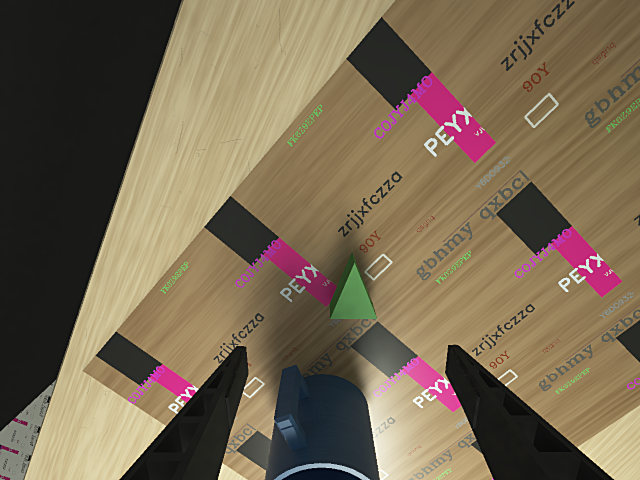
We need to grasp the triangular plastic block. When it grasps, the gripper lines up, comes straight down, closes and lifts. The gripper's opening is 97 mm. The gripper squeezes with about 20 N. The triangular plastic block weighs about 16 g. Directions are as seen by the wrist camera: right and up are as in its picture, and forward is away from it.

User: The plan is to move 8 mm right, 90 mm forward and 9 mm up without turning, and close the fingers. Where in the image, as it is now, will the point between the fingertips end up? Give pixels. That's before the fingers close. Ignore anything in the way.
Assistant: (347, 306)

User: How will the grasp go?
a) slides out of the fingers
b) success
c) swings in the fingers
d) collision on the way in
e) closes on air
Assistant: b

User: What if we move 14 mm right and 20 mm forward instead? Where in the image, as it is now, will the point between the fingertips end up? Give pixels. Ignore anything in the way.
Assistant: (370, 347)

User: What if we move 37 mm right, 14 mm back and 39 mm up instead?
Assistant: (430, 284)

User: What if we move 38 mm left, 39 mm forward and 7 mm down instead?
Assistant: (279, 349)

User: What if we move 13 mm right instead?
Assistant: (372, 359)

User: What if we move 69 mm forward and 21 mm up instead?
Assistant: (338, 294)

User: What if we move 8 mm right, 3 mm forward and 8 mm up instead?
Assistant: (363, 341)

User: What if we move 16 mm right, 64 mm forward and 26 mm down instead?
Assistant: (363, 365)

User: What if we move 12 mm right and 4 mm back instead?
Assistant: (372, 362)
